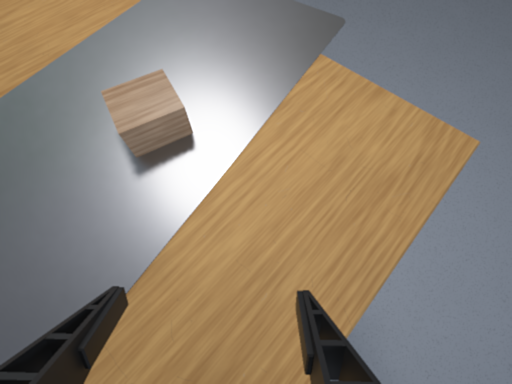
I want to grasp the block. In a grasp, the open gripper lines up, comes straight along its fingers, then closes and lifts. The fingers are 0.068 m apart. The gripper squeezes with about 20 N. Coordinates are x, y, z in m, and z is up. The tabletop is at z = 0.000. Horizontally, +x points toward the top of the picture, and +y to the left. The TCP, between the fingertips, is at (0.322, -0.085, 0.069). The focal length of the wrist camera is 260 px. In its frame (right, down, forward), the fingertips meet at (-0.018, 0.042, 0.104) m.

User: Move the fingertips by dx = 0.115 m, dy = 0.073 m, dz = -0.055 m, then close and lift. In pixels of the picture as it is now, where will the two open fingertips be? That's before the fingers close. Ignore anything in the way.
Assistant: (99, 145) and (184, 146)

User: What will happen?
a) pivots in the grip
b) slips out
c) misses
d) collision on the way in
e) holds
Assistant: b

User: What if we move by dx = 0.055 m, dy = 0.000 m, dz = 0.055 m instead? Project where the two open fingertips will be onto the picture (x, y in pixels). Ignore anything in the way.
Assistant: (85, 88) and (306, 90)

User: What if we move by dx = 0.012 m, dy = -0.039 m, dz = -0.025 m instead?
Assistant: (230, 274) and (364, 277)

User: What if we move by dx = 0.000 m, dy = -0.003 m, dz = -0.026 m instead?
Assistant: (157, 299) and (295, 302)

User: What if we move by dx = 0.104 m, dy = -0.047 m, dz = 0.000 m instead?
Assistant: (247, 101) and (366, 102)

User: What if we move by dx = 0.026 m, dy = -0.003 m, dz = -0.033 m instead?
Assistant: (168, 251) and (290, 253)

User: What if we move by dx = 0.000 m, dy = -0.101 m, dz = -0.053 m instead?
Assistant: (339, 302) and (457, 305)
